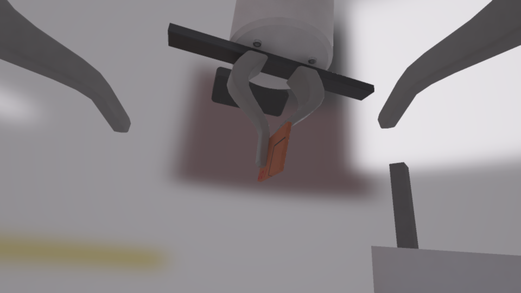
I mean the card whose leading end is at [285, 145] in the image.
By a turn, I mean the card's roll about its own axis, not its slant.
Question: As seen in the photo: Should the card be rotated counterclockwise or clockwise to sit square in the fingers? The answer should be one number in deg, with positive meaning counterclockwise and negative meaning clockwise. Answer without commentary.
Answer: 6
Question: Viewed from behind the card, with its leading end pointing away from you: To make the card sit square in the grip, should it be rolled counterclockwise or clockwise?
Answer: clockwise
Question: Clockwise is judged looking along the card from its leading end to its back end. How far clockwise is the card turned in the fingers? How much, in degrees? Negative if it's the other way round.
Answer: 6
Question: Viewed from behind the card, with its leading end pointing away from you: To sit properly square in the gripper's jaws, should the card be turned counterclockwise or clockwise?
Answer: clockwise
